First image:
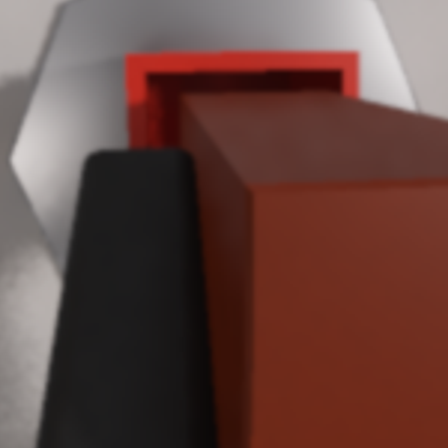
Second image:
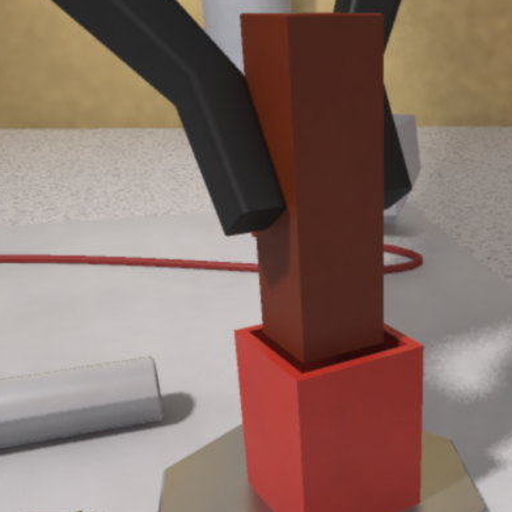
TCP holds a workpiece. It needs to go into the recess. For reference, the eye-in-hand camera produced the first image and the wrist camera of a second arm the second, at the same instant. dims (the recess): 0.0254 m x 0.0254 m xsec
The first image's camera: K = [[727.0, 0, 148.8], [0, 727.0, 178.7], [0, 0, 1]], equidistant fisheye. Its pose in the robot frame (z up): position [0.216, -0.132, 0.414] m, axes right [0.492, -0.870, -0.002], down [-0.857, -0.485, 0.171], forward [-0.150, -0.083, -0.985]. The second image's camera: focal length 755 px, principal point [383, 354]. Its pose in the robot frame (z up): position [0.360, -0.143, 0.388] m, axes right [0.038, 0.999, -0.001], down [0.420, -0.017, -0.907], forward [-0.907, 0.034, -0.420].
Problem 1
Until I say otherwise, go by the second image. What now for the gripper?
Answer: It's lined up and straight, so guide it straight in.
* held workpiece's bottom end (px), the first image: [256, 167]
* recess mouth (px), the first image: [246, 169]
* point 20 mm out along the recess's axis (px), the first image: [272, 200]
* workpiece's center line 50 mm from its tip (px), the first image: [369, 292]
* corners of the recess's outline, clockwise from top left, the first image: [144, 72], [342, 68], [340, 260], [150, 267]
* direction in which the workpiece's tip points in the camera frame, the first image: [0.00, -0.17, 0.99]
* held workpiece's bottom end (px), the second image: [322, 338]
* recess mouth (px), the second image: [326, 337]
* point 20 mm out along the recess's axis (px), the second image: [323, 248]
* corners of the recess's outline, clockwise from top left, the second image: [248, 331], [346, 308], [408, 344], [302, 373]
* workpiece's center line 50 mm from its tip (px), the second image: [313, 94]
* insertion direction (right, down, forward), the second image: [0.00, 0.91, 0.42]
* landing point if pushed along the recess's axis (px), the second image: [322, 339]
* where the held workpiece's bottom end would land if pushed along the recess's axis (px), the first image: [255, 166]
